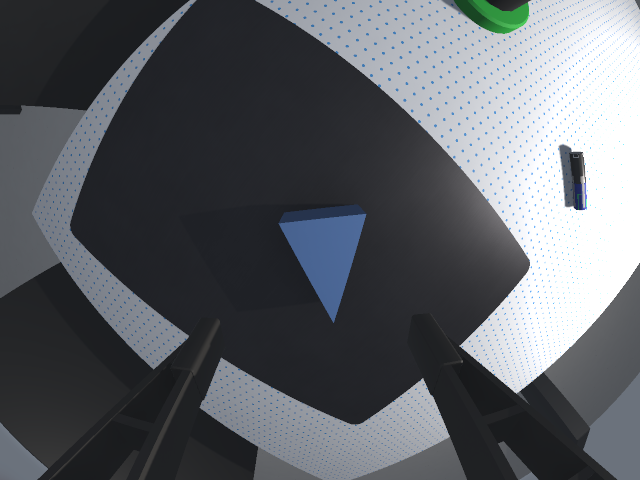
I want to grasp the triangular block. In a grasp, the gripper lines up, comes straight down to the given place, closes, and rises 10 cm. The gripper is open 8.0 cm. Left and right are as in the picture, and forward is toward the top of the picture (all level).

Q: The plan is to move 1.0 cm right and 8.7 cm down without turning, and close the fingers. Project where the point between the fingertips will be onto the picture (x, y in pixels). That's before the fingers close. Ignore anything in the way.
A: [329, 258]

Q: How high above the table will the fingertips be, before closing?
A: 4.1 cm

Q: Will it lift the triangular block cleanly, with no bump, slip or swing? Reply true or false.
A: false

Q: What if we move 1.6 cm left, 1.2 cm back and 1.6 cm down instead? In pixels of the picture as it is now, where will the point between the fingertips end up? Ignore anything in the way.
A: [282, 335]

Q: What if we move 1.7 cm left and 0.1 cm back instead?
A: [276, 336]

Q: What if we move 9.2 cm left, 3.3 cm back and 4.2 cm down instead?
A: [174, 331]

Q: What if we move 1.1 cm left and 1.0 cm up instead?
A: [287, 350]

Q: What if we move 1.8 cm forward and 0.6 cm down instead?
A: [315, 291]

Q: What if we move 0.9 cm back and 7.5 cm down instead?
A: [314, 278]

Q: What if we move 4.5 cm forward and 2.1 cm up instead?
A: [315, 250]

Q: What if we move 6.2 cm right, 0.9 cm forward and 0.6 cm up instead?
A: [462, 316]
